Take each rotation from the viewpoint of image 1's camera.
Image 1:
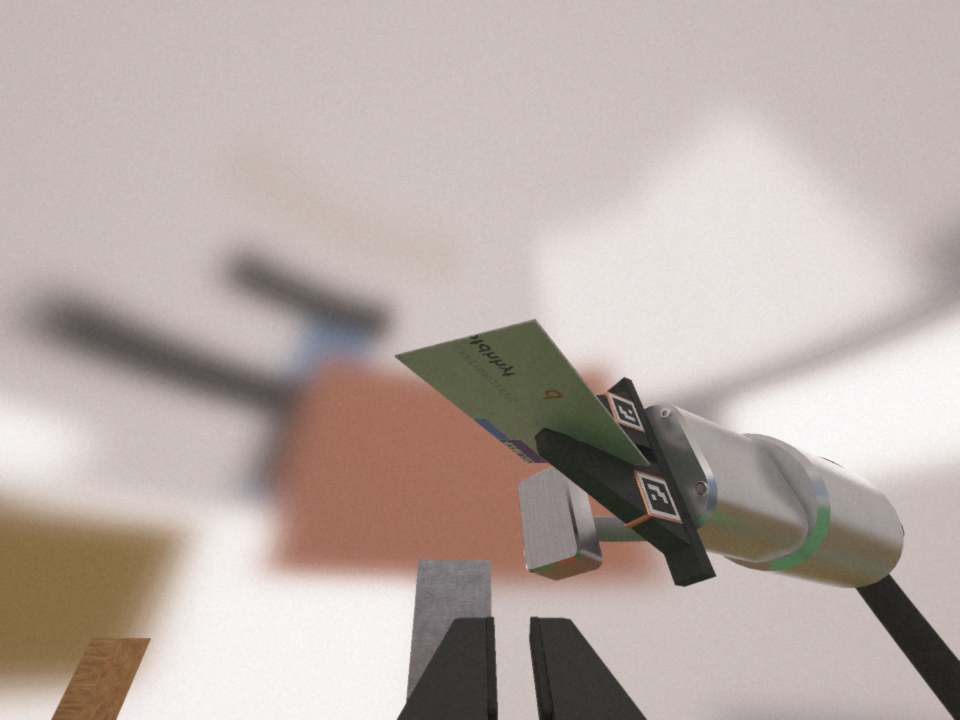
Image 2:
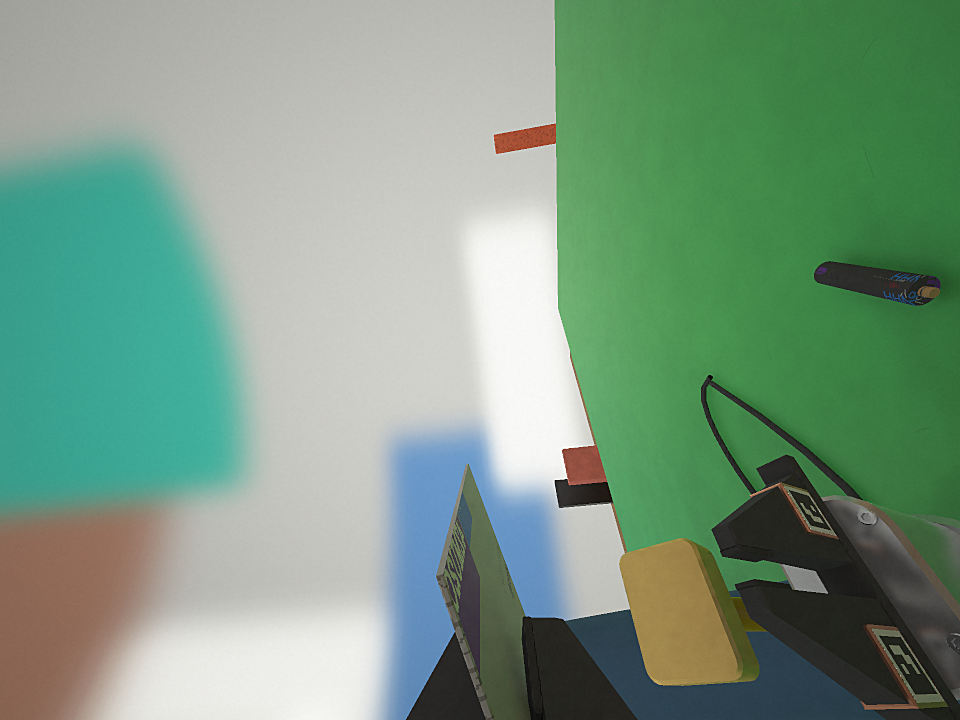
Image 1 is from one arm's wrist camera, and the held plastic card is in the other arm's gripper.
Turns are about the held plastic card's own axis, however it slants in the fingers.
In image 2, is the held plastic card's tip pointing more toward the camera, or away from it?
Away
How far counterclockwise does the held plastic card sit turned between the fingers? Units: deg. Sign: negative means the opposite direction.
-21
